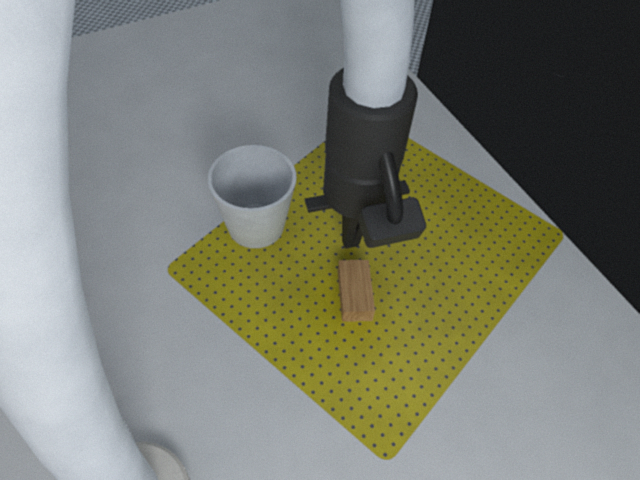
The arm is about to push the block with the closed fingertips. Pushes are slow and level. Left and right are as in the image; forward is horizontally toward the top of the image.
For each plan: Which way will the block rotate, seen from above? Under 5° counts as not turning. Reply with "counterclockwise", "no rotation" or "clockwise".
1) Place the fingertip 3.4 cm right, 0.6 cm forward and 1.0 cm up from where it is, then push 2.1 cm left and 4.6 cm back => no rotation
